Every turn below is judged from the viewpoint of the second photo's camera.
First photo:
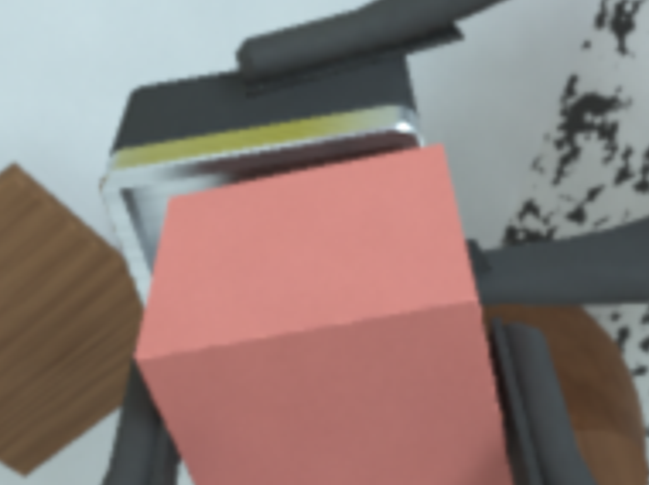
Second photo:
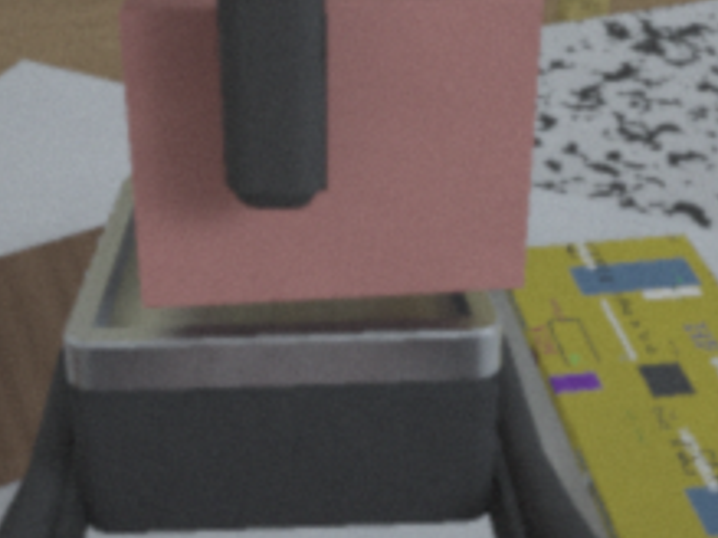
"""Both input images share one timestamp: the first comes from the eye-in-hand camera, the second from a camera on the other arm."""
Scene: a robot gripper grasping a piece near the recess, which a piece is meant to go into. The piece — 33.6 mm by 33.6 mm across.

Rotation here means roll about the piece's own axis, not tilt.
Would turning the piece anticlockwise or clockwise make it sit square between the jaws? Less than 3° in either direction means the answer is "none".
Clockwise
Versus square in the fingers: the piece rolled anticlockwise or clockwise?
Anticlockwise
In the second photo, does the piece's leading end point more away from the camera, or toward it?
Away
